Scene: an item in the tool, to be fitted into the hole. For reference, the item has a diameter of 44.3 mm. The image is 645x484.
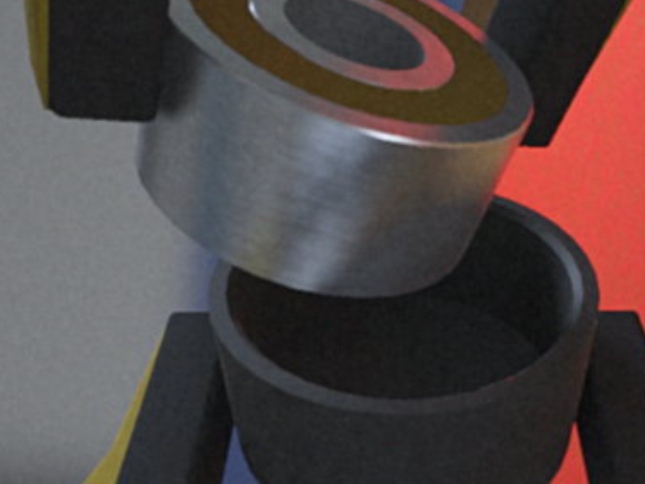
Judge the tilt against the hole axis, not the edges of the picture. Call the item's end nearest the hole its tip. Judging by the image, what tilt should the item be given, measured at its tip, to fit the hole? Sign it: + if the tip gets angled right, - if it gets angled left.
19.2°
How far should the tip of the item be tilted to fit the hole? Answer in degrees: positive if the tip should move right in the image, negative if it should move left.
+19.2°
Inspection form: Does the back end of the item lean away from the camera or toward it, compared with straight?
The back end leans 4.3° toward the camera.
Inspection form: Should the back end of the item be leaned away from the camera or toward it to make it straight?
The back end should be leaned 4.3° away from the camera.
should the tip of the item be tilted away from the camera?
no
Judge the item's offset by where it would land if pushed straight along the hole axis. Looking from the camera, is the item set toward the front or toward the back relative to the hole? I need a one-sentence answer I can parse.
It is set toward the back.
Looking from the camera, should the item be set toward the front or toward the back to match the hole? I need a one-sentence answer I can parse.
It should be set toward the front.
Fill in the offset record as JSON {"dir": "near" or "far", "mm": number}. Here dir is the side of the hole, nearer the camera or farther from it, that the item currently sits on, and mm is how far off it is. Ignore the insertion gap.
{"dir": "far", "mm": 8.5}
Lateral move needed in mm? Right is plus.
11.5 mm
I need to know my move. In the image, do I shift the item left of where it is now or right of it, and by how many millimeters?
Right of it, 11.5 mm
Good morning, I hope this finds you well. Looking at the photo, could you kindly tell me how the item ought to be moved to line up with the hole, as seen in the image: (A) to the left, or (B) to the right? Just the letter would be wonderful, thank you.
B
